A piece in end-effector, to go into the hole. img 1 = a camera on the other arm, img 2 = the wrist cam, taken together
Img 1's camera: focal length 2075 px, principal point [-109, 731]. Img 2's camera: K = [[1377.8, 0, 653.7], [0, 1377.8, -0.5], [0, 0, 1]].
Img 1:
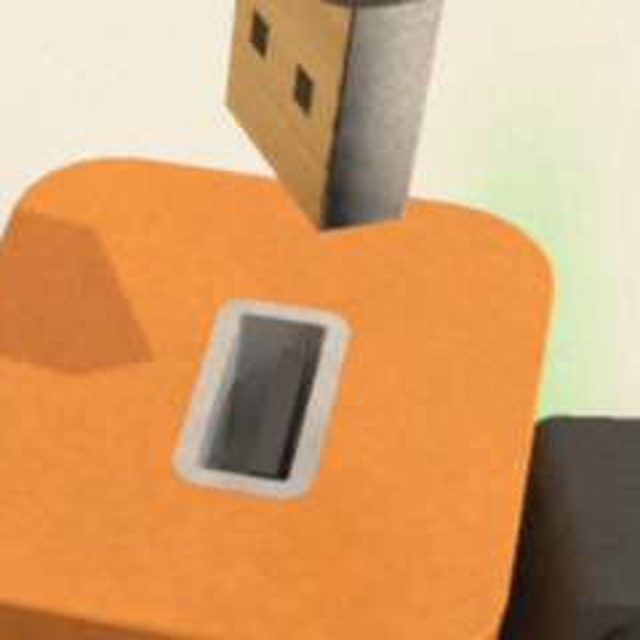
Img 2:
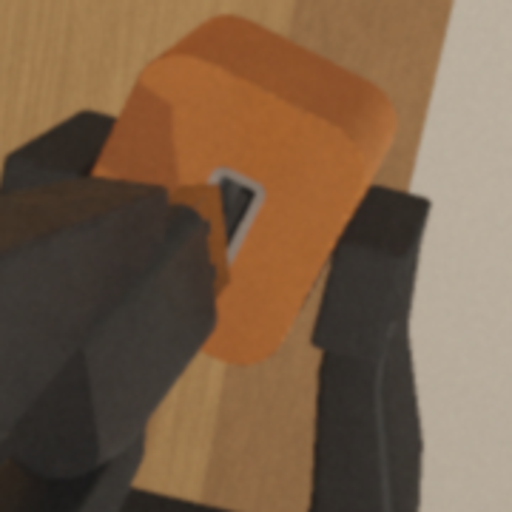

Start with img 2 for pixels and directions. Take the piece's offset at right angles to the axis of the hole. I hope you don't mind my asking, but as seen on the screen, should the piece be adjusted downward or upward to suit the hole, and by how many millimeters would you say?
Downward, 4 mm
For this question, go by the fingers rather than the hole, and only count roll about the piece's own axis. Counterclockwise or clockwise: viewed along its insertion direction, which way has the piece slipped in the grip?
It has slipped counterclockwise in the grip.
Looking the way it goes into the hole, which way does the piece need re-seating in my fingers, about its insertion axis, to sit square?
Clockwise
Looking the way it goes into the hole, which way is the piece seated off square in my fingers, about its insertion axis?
Counterclockwise
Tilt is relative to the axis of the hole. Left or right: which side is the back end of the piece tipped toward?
Right
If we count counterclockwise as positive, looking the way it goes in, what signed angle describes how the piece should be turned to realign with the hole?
-32°
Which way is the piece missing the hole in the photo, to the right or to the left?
It's missing it to the right.
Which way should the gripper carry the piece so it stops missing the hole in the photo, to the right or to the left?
It should carry it to the left.
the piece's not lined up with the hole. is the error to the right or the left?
to the right
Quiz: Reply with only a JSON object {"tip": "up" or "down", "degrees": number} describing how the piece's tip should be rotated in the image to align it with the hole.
{"tip": "up", "degrees": 4}
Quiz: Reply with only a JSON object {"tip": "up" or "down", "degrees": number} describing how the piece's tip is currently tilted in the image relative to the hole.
{"tip": "down", "degrees": 4}
